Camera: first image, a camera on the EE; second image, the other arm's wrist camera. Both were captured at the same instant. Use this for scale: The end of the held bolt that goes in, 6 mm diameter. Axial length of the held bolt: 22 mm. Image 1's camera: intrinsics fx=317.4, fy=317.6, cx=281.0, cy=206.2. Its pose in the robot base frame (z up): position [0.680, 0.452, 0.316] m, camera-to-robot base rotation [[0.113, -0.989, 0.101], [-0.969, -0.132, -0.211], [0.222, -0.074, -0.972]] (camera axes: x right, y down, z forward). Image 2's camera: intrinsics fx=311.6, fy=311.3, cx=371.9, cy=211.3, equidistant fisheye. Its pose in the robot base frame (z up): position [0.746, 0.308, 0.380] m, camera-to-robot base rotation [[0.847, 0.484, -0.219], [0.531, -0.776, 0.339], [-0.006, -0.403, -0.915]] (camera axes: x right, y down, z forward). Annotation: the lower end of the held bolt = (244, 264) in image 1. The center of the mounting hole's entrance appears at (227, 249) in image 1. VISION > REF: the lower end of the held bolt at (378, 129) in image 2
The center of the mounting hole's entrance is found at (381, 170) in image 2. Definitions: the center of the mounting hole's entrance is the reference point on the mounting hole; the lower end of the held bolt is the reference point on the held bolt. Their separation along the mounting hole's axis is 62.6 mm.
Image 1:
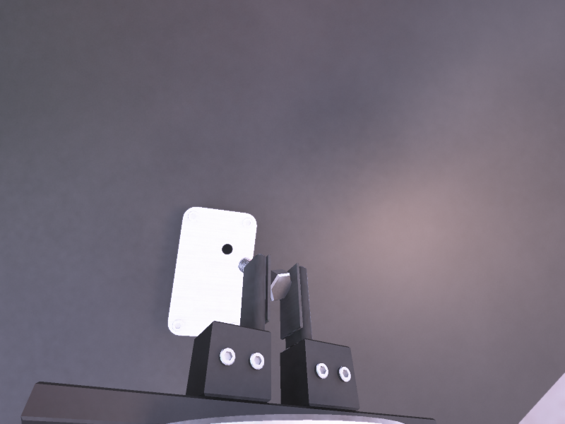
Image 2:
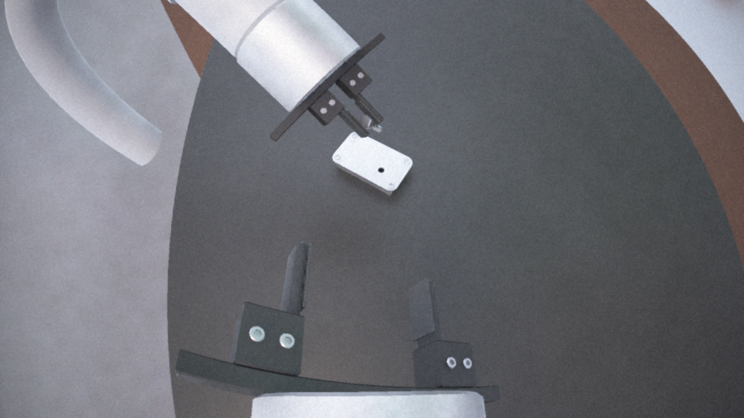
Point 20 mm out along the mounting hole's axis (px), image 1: (229, 251)
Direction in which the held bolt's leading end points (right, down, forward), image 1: [-0.67, -0.23, 0.71]
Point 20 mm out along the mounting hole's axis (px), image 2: (381, 158)
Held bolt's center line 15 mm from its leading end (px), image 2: (368, 123)
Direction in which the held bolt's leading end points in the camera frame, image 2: [0.48, 0.03, 0.88]
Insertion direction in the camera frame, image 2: [0.01, 0.40, 0.91]
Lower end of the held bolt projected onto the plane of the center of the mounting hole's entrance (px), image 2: (377, 171)
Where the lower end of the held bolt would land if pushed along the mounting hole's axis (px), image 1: (232, 253)
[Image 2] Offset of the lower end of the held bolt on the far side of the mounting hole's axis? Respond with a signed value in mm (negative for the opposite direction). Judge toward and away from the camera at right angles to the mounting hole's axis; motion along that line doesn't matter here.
-1.7
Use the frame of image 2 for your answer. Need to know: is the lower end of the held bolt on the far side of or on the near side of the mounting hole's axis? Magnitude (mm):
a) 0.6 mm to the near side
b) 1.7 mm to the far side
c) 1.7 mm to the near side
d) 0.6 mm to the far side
c
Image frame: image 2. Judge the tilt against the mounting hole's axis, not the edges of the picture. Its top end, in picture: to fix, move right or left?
right
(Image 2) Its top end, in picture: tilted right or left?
left
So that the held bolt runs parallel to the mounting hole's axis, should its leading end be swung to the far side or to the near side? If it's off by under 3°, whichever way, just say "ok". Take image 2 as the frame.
Near side
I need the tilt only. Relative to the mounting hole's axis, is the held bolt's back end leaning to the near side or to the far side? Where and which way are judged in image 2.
Near side
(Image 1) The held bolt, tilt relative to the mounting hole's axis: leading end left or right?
Left
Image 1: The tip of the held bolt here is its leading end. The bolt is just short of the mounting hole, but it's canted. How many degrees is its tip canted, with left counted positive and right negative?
+30°
